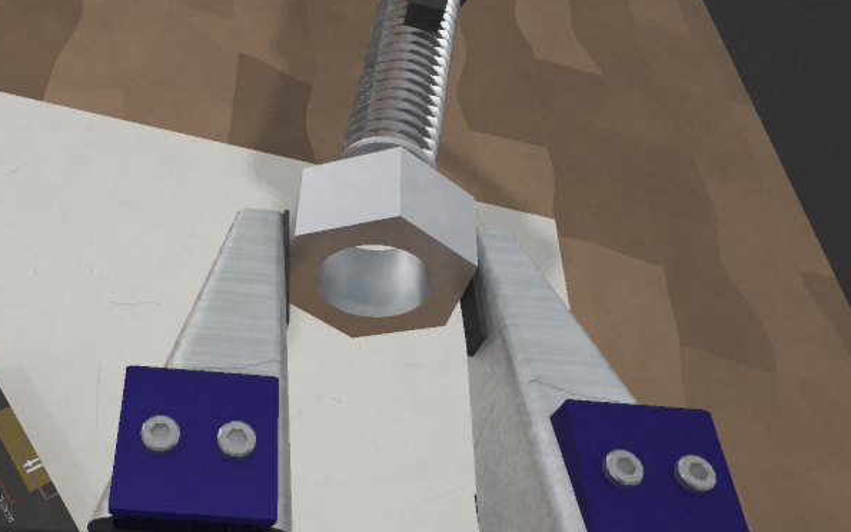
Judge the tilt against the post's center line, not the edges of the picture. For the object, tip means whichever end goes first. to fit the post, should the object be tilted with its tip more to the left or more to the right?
right
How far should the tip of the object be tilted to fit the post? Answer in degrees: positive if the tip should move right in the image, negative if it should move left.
+6.3°
